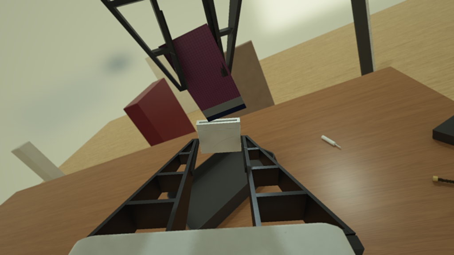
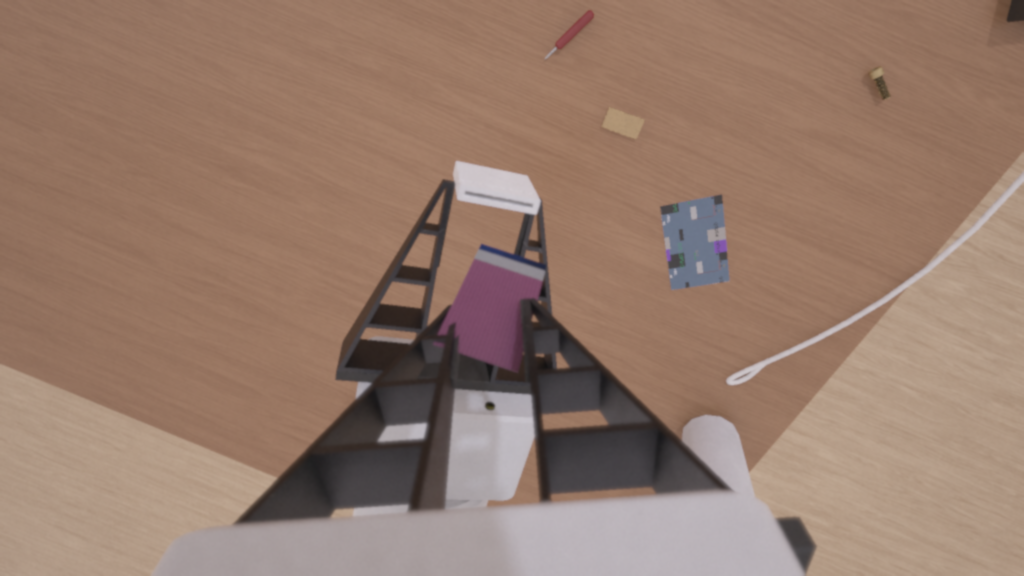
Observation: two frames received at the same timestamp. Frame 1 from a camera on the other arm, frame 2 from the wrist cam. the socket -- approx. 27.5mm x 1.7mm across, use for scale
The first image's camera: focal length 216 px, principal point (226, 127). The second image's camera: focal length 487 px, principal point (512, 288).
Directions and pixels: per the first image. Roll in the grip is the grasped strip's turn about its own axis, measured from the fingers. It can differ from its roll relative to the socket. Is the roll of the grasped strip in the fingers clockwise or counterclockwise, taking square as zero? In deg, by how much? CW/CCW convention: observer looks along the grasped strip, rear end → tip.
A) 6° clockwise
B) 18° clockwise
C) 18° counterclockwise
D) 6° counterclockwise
B

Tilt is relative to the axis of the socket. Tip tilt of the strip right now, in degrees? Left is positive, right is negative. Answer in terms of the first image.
-20°

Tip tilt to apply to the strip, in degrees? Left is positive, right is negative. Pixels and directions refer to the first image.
+20°

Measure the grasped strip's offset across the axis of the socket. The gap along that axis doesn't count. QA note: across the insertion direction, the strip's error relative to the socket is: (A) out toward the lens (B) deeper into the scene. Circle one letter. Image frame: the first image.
A

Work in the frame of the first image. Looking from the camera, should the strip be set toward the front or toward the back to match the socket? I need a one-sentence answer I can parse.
It should be set toward the back.

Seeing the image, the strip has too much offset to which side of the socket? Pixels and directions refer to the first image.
The right

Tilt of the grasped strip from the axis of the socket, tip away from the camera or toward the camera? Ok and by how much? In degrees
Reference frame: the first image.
away, 10°

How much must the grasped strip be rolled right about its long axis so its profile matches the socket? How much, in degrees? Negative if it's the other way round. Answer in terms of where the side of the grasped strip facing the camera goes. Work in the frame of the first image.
-1
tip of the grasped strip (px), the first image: (227, 114)
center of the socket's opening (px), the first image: (218, 121)
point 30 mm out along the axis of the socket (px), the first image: (213, 82)
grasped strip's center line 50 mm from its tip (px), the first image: (186, 44)
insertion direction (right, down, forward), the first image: [0.08, 0.83, 0.55]
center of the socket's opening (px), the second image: (499, 199)
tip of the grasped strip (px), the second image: (513, 254)
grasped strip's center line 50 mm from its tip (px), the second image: (479, 346)
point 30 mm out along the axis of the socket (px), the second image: (512, 234)
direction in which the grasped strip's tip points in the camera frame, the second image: [0.21, -0.61, 0.76]
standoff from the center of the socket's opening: 13.7 mm
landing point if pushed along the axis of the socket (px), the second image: (508, 238)
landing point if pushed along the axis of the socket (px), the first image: (228, 132)
